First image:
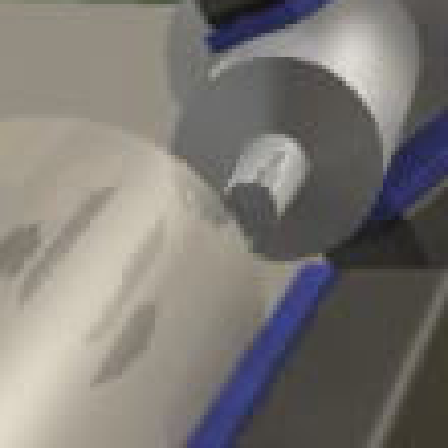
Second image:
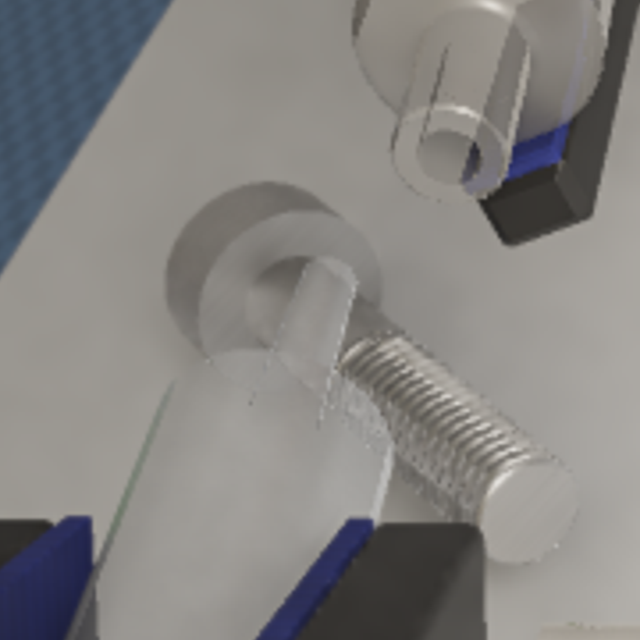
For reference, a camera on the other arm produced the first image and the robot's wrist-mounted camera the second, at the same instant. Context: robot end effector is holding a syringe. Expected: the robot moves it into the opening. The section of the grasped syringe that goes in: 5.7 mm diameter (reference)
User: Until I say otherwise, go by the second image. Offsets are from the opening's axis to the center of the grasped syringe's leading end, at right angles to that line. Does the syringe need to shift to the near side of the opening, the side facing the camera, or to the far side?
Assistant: far
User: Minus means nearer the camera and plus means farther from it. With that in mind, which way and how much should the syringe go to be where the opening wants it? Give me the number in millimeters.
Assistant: +0.6 mm
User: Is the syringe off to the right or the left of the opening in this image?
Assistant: The left
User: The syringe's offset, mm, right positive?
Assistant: -7.2 mm
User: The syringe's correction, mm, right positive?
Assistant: 7.2 mm
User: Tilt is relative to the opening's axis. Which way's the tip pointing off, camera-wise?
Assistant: Toward the camera.
